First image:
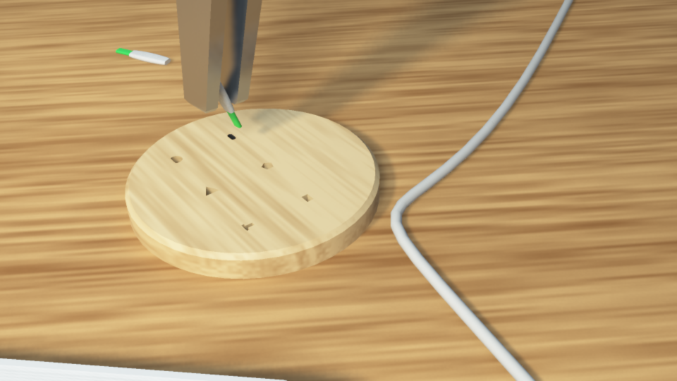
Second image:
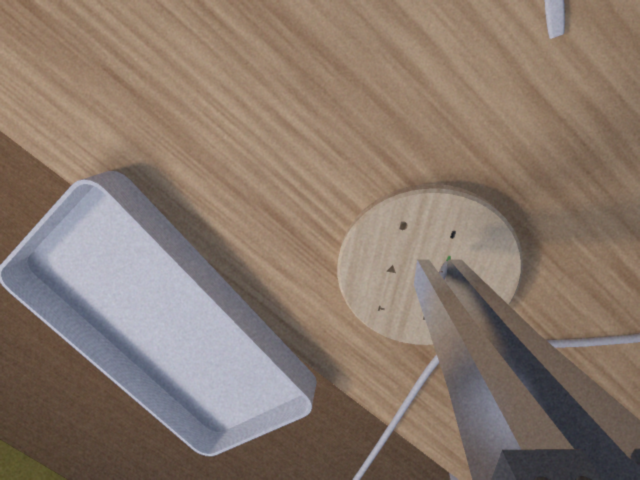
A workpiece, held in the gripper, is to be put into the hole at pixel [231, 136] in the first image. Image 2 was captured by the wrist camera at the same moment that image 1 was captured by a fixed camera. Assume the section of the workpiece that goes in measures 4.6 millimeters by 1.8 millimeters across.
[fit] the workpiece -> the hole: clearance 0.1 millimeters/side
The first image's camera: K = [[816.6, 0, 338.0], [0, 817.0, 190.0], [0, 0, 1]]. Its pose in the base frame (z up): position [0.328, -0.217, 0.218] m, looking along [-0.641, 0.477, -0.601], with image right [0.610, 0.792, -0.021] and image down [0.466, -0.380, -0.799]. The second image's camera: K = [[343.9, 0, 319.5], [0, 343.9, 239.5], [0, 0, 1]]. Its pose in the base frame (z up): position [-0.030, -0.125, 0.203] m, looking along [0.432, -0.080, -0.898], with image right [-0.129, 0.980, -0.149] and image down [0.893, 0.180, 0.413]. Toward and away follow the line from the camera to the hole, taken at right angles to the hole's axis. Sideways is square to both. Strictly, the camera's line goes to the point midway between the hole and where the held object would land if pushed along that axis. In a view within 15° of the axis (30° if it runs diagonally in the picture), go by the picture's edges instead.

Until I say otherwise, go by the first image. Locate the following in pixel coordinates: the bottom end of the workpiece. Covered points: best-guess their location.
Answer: (238, 125)
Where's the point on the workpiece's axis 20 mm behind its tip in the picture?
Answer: (220, 94)
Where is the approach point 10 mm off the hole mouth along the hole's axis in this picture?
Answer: (229, 118)
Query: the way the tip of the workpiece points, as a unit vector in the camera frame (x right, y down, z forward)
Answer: [0.28, 0.62, 0.73]
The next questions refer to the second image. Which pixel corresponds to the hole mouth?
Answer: (453, 234)
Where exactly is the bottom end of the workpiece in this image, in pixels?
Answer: (449, 258)
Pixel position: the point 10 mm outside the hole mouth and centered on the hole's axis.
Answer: (456, 241)
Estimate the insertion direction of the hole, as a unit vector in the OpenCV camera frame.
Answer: [0.15, -0.41, 0.90]
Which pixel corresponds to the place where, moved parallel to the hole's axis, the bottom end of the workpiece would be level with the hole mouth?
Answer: (445, 249)
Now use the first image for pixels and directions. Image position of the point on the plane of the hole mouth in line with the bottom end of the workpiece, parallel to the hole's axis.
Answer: (240, 147)
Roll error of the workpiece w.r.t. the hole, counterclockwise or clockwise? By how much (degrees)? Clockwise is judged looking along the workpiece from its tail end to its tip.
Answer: Can't tell exactly from this view: somewhere between 14° clockwise and 16° counterclockwise. I'd look again from closer, or from another side.
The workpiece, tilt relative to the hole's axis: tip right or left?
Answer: right
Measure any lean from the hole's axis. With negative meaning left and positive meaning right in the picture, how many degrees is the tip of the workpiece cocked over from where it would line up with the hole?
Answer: 17°
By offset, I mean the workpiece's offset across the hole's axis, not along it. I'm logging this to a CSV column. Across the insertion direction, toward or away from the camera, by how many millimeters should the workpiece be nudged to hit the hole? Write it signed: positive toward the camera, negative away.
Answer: -9.7
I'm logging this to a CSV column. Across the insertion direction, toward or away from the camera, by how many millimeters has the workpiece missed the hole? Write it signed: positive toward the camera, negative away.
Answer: 9.7
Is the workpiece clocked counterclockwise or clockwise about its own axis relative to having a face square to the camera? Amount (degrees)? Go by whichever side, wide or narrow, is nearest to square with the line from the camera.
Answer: Can't tell exactly from this view: somewhere between 6° clockwise and 38° counterclockwise. A closer look or another angle would help.
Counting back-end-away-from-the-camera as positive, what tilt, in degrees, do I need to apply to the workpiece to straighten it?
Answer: 10 degrees
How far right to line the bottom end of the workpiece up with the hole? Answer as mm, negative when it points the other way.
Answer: -3.5
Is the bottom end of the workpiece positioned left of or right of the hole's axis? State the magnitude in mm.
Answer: right, 3.5 mm
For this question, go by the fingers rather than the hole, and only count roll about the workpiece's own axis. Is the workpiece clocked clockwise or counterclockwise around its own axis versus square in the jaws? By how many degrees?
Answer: Can't tell exactly from this view: somewhere between 9° clockwise and 21° counterclockwise. I'd look again from closer, or from another side.
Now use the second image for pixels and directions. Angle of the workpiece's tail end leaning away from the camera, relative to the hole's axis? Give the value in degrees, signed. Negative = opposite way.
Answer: -12
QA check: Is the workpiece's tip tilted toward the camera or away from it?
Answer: The tip is tilted 12° away from the camera.
